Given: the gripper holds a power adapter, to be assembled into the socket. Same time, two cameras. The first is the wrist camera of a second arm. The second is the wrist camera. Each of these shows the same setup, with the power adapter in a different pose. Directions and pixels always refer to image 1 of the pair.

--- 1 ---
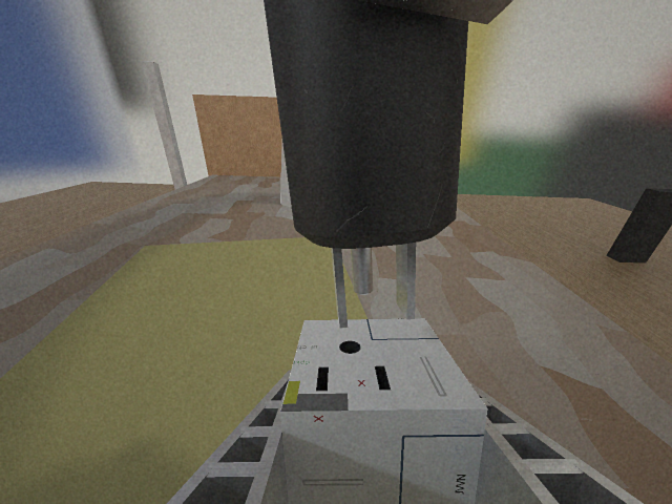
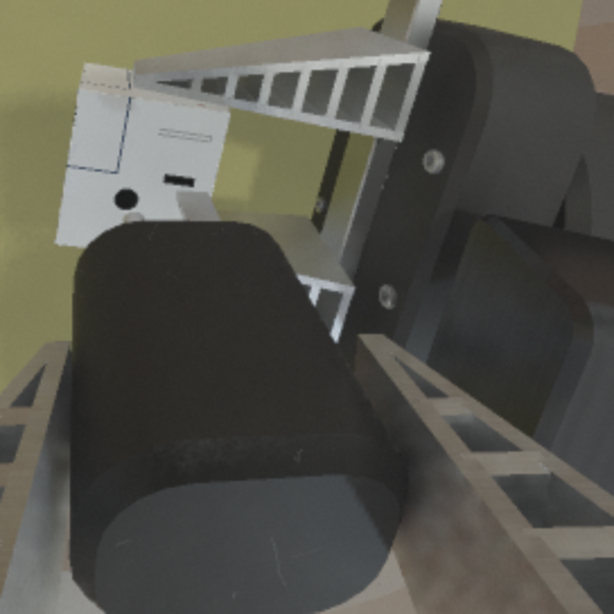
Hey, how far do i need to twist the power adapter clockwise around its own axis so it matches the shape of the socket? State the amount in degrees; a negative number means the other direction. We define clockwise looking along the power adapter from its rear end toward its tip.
+5
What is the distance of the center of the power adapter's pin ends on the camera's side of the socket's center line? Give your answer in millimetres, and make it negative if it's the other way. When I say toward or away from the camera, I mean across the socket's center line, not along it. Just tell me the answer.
+0.2
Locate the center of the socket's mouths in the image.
(351, 362)
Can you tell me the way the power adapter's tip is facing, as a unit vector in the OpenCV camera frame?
[0.08, 0.95, 0.30]

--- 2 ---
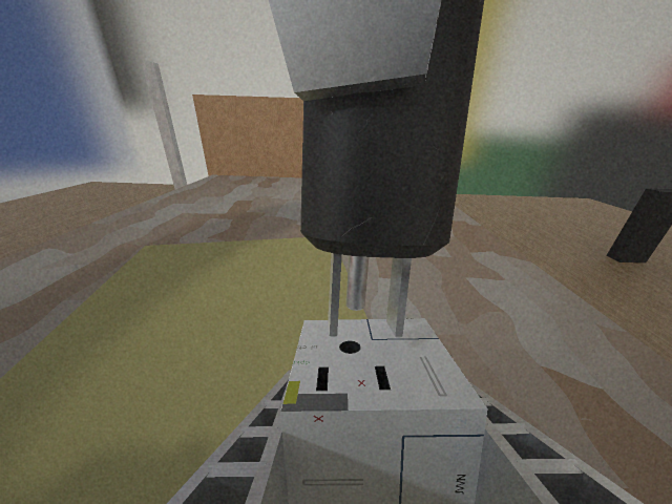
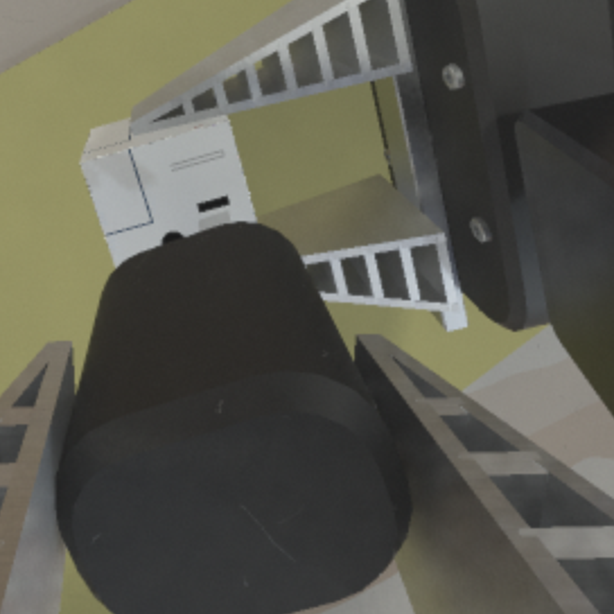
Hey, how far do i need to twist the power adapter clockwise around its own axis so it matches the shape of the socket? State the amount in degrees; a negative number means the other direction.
+5
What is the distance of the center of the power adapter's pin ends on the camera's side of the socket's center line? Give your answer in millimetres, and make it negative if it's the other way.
-0.2
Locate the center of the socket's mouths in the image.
(351, 362)
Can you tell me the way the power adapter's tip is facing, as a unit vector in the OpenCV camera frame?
[-0.05, 0.98, 0.20]
